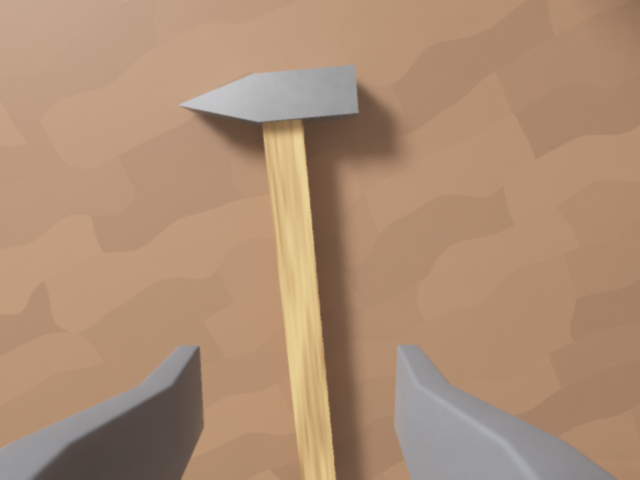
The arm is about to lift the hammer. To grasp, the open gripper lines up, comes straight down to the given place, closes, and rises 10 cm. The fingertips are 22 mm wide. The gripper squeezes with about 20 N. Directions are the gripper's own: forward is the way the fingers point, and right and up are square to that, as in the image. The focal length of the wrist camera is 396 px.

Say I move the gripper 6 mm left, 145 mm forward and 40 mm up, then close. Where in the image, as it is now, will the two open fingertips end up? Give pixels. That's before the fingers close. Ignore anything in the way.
(257, 190) and (337, 191)

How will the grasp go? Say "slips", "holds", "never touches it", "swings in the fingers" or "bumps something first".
holds
